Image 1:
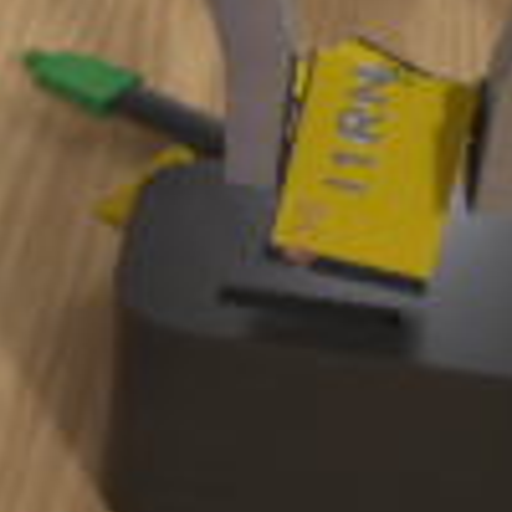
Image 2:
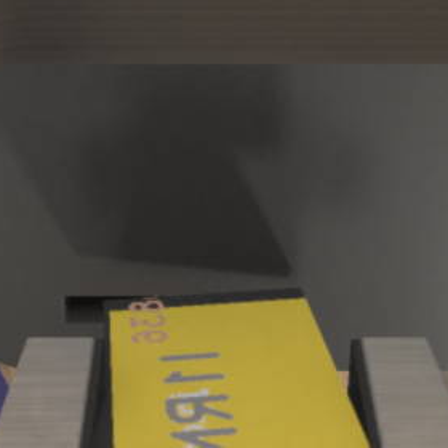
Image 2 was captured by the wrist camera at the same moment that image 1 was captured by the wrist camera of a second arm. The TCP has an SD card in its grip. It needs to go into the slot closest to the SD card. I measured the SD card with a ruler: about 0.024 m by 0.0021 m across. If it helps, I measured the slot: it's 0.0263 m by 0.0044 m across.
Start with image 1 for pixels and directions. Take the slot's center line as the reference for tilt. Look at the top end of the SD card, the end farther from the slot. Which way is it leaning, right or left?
Right
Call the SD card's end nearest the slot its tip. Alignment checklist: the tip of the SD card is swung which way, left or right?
left
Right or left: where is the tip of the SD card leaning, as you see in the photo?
left
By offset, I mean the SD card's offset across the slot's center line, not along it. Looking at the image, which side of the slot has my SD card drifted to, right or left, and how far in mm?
Right, 4.1 mm
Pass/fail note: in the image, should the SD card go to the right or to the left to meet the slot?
To the left
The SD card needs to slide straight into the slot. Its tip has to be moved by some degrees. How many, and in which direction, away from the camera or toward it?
15 degrees, away from the camera.
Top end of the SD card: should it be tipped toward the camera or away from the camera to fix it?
toward
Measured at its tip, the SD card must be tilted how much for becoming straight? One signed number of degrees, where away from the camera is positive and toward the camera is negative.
+15°
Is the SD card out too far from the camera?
Yes
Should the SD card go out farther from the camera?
No
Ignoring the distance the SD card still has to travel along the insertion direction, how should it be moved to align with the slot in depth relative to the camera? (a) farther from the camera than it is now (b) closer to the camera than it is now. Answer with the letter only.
b
